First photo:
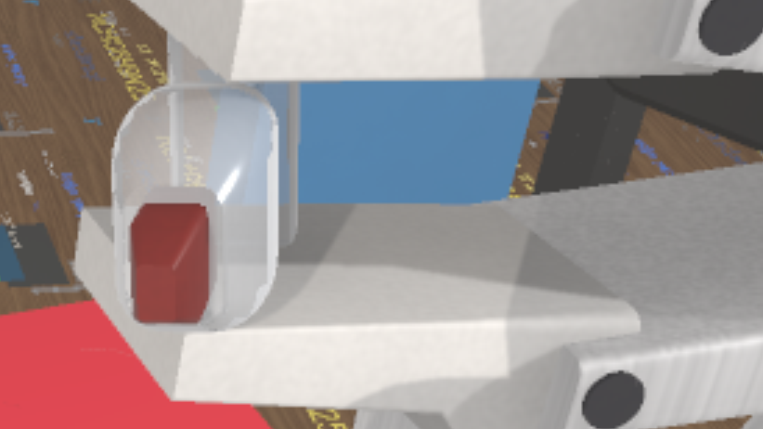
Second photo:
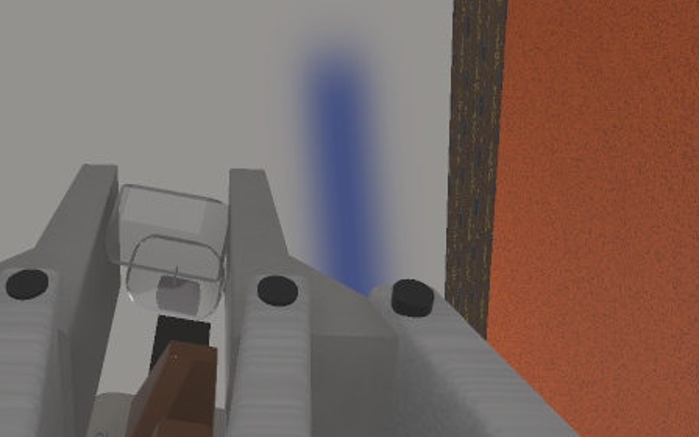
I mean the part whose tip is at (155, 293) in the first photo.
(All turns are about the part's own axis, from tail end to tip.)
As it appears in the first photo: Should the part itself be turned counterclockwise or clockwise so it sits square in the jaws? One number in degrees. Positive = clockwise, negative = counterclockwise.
+10
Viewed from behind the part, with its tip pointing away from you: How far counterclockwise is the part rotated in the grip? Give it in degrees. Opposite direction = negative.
-10
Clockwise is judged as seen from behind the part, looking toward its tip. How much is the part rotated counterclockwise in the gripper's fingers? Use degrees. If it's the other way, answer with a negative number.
-10
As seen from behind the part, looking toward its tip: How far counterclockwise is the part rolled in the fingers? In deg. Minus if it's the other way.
-10
